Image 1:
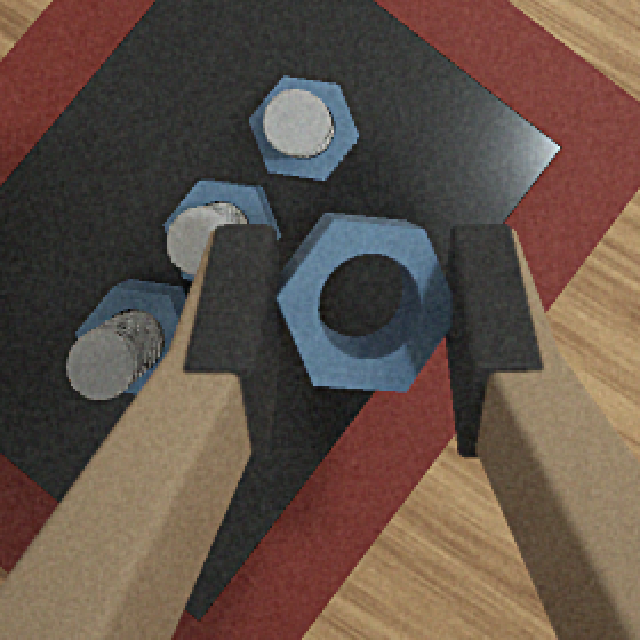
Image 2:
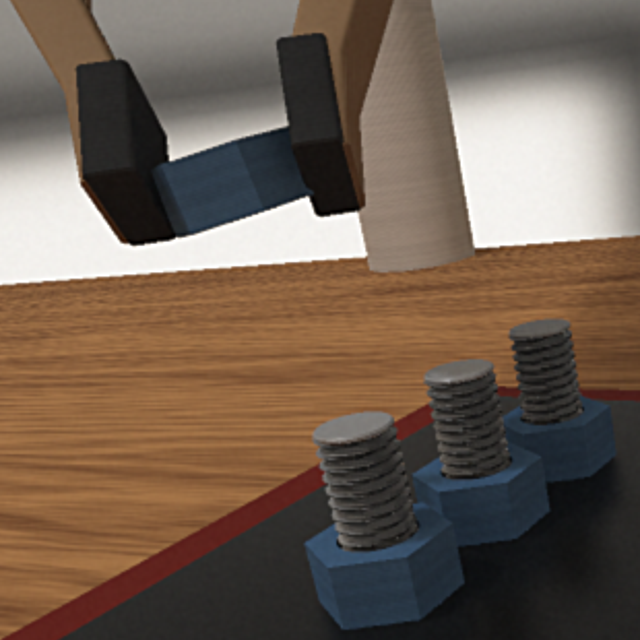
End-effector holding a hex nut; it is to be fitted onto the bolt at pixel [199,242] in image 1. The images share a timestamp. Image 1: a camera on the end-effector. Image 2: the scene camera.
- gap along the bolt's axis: 37.6 mm
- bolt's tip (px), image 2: (458, 369)

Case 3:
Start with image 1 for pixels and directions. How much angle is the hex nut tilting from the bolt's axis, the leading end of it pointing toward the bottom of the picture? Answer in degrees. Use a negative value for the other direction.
-2

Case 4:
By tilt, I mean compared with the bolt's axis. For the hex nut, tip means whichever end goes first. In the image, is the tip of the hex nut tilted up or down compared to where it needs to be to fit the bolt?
up
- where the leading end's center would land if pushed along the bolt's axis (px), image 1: (358, 261)
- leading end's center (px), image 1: (357, 289)
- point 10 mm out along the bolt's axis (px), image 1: (188, 246)

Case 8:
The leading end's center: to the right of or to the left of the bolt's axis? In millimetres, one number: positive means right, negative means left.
36.5

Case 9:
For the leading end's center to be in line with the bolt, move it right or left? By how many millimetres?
36.5 mm left
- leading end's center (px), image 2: (246, 216)
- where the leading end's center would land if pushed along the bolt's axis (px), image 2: (290, 393)

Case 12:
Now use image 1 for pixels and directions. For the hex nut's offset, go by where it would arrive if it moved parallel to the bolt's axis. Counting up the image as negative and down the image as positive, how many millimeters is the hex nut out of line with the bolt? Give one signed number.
+4.4 mm
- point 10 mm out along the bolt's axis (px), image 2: (450, 323)

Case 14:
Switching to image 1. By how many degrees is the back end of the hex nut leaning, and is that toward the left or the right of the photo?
9°, toward the right.
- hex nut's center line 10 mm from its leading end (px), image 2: (225, 167)
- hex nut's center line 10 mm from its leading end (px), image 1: (366, 301)
